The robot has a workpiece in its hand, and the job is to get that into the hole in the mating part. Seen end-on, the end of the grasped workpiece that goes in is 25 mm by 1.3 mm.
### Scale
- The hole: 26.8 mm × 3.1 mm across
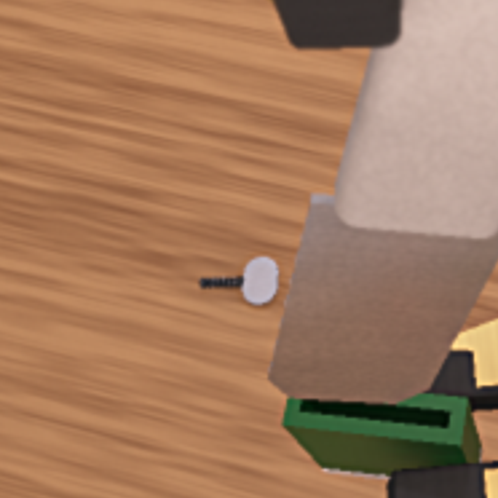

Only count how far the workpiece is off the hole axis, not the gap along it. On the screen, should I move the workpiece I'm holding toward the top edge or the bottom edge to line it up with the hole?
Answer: top
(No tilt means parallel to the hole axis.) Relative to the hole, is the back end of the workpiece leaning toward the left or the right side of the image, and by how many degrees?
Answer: Toward the right side, 16 degrees
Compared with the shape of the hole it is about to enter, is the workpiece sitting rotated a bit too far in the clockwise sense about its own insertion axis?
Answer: No
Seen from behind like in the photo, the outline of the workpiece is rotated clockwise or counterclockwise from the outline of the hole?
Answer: counterclockwise
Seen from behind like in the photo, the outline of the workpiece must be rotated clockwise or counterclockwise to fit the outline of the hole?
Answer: clockwise
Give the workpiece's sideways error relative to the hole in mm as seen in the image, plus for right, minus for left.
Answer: -2 mm
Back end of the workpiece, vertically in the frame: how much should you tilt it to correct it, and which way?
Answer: 7°, down
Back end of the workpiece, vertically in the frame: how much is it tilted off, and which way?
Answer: 7°, up
